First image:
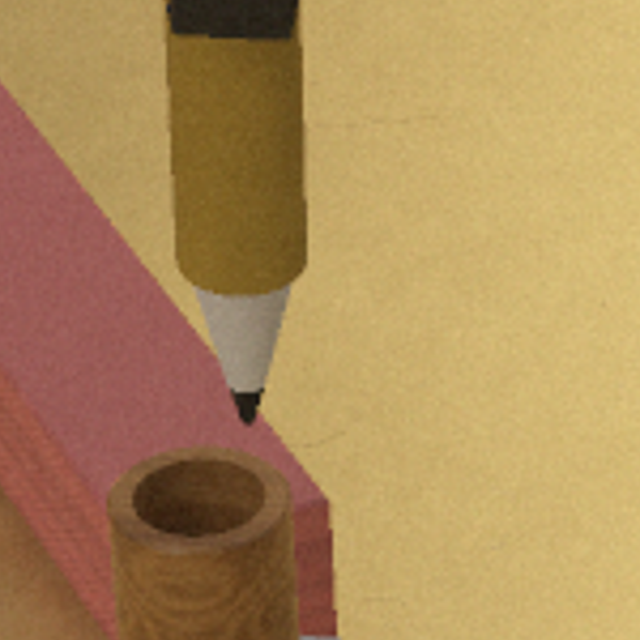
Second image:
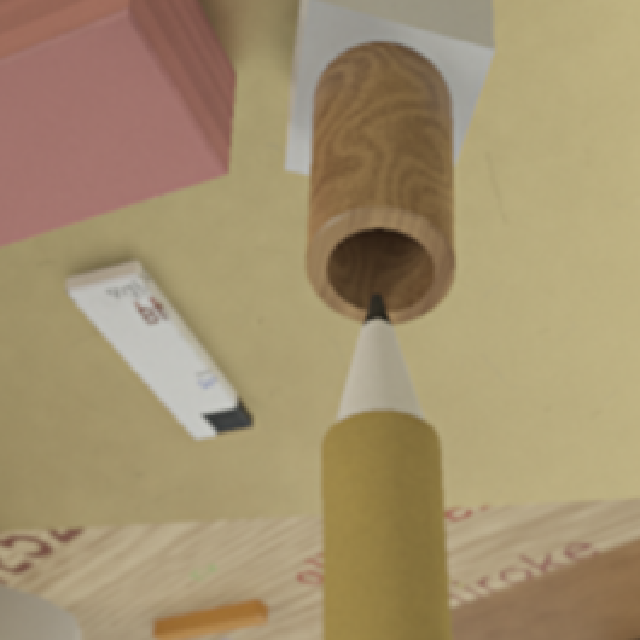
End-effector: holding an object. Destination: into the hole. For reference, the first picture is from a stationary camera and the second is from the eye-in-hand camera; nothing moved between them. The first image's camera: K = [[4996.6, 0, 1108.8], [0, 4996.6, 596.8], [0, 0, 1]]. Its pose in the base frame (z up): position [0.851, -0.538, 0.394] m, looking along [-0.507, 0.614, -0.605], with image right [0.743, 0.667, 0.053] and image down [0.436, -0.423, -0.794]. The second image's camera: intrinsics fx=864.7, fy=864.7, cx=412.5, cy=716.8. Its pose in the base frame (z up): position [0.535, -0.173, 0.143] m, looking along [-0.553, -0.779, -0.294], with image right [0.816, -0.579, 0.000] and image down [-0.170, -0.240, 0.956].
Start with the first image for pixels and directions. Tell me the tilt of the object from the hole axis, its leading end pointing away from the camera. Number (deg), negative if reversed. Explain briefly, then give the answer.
If it were straight, the object would be seen about 55° from end-on
It's seen about 53° from end-on
Its tail end leans 55 - 53 = 2° nearer to the camera, so its leading end points further from the camera
Final answer: +2
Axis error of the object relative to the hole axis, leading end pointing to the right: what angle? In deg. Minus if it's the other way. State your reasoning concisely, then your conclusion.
Leading end at (248, 421)
30 mm back along its center line: (239, 206)
If it were straight, that would be at (234, 201)
The difference has a component of 5.2 px to the right
At about 9.15 px/mm, that's 5.2 / 9.15 = 0.6 mm
Its tail end leans asin(0.6 / 30) = 1° that way, so its leading end points to the left
Final answer: -1
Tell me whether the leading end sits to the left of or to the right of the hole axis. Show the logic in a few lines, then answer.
Leading end at (248, 421), hole at (199, 497)
Gap along the axis ≈ 9.9 mm
Pushed straight in, it lands at (252, 491)
Its miss has a component of 53.6 px to the right
Scale that way ≈ 8.78 px/mm
Offset = 53.6 / 8.78 = 6.1 mm
Final answer: Right
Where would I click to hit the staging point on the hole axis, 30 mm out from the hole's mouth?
(183, 281)
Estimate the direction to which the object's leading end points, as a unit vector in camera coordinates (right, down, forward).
[-0.08, 0.77, 0.63]
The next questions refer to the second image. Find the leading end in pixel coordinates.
(376, 297)
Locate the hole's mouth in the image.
(380, 272)
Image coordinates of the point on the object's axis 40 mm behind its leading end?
(385, 573)
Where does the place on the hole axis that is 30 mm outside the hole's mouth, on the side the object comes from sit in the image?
(378, 458)
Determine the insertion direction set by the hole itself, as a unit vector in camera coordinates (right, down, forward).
[0.00, -0.96, 0.29]
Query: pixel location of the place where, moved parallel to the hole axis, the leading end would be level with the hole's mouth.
(377, 236)
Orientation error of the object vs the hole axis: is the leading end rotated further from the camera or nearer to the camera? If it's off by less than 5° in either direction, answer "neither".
neither
